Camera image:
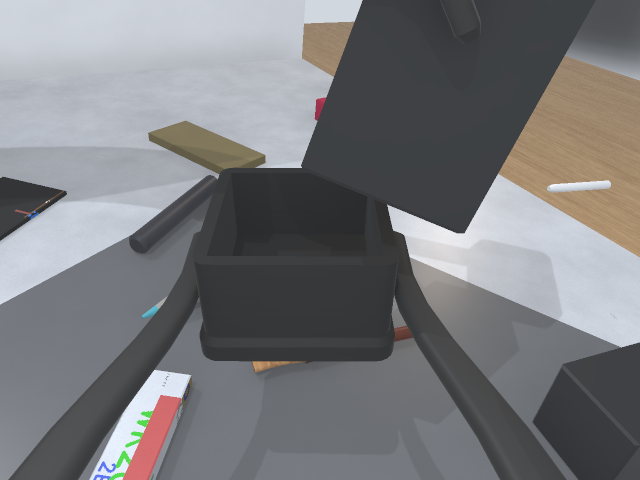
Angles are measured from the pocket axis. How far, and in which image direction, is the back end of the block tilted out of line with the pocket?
19.5° to the right

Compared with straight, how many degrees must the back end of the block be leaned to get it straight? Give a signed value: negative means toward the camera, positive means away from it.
-9.2°

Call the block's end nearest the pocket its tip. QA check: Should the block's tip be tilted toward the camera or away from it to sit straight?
The tip should be tilted 9.2° away from the camera.

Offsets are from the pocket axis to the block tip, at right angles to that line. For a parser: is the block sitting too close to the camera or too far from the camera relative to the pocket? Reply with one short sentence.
It is too close to the camera.

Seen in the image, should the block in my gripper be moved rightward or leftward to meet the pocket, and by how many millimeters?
Leftward, 21 mm

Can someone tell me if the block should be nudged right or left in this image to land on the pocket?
It should be nudged left.
